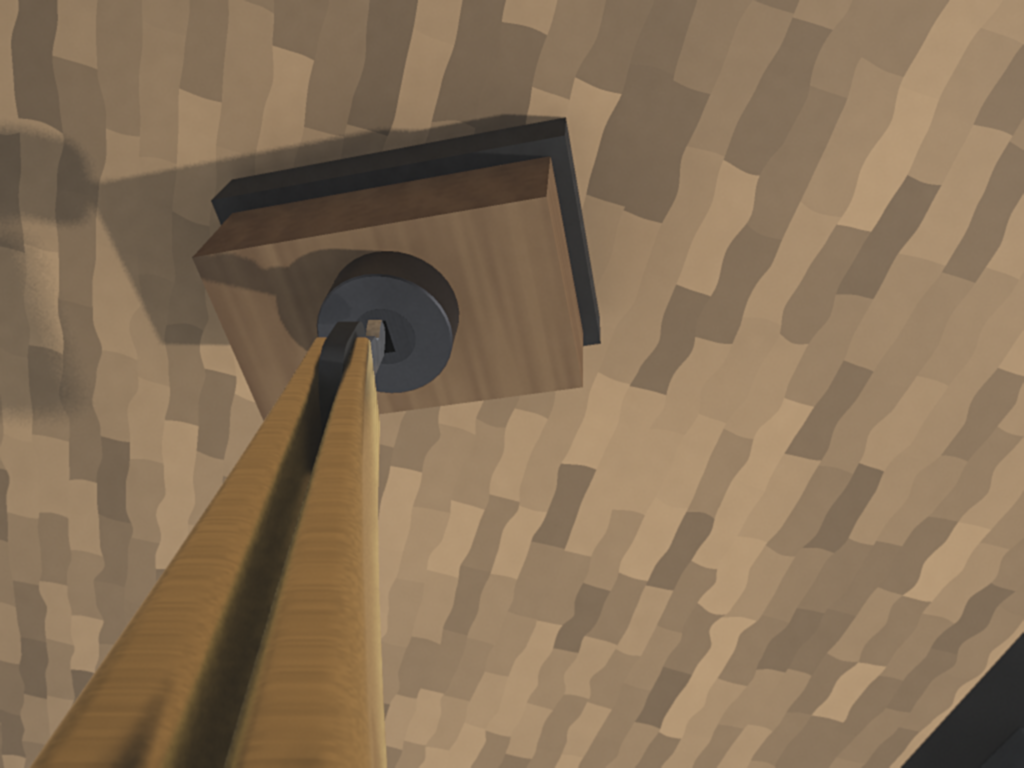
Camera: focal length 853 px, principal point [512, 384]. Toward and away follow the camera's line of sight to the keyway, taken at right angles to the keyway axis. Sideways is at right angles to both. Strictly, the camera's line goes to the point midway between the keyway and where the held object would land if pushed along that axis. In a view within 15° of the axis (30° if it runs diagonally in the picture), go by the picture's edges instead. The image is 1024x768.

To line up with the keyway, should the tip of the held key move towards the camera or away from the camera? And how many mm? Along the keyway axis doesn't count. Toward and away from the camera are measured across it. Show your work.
Tip at [378, 333], keyway at [384, 337]
Gap along the axis ≈ 8.3 mm
Pushed straight in, it lands at [386, 313]
Its miss has a component of 22.6 px towards the camera
Scale that way ≈ 4.06 px/mm
Offset = 22.6 / 4.06 = 5.6 mm
Final answer: Away, 5.6 mm
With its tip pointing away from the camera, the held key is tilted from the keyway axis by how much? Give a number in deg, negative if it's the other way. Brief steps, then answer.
If it were straight, the held key would be seen about 32° from end-on
It's seen about 20° from end-on
Its back end leans 32 - 20 = 12° towards the camera, so its tip points away from the camera
Final answer: +12
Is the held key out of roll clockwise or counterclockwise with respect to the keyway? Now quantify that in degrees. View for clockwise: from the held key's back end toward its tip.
Clockwise, 11 degrees
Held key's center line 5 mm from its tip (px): [374, 340]
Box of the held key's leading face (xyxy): [371, 327, 385, 338]
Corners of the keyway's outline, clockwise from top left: [372, 322], [385, 320], [395, 351], [382, 353]
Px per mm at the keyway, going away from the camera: 4.0
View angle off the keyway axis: 32 degrees
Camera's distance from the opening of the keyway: 18.3 cm
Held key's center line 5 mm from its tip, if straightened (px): [373, 345]
